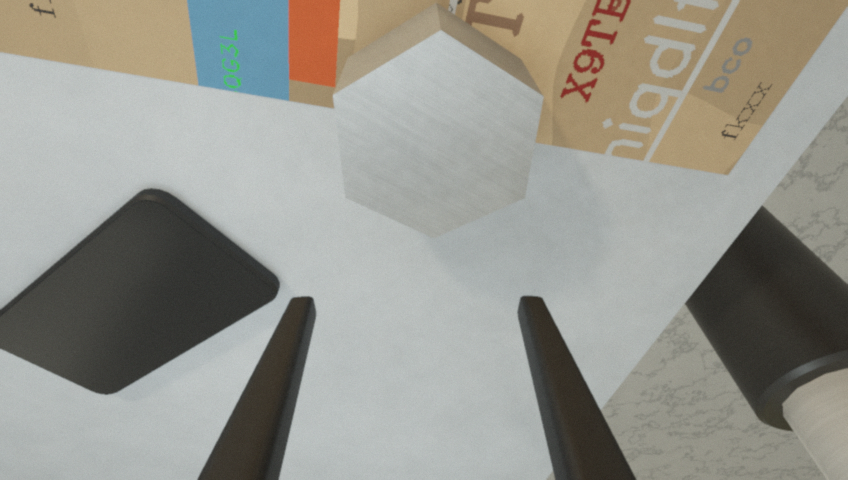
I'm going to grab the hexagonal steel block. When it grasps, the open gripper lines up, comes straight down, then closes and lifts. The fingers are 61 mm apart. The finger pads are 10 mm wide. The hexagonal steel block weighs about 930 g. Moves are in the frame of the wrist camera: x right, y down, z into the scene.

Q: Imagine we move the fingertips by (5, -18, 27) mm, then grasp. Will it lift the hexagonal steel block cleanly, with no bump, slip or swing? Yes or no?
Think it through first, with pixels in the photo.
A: Open fingertips: (349, 243) and (517, 243)
Their height above the table: 40 mm
Way in: clear.
Between the pads: nothing. They close 4 mm short of it.
Answer: No

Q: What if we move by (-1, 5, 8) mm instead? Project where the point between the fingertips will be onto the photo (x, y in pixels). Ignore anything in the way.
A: (414, 318)

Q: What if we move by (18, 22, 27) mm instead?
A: (467, 354)

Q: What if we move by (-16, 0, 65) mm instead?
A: (383, 283)

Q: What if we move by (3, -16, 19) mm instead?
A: (427, 249)

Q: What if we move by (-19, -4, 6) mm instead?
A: (357, 291)

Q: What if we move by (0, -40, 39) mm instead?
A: (418, 187)

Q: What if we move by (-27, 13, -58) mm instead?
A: (249, 433)
